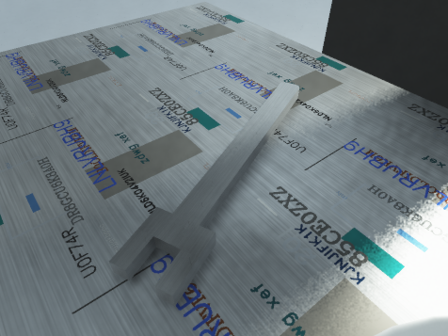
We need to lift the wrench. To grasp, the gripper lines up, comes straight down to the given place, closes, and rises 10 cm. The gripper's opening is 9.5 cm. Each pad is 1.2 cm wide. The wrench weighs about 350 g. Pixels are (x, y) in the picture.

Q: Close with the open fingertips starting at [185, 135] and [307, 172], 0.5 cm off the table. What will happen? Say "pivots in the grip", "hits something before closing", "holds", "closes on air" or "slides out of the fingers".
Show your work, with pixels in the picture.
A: Way in: clear.
The fingers overlap it by 0.6 cm from their tips.
Width at the pads: 1.7 cm
Once gripped, the pads press on it head-on.
Weight: about 350 g
Center of mass: [231, 166], 1.7 cm horizontally from the middle of where it's gripped
The pads can hold that.
Answer: holds
